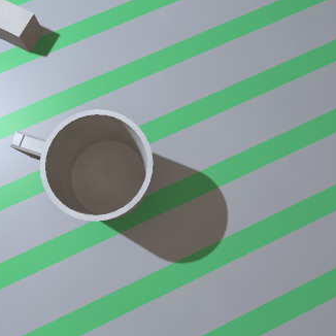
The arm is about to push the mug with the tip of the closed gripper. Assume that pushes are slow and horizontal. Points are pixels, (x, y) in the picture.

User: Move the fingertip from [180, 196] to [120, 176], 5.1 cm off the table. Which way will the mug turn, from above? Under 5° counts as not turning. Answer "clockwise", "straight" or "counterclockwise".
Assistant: straight
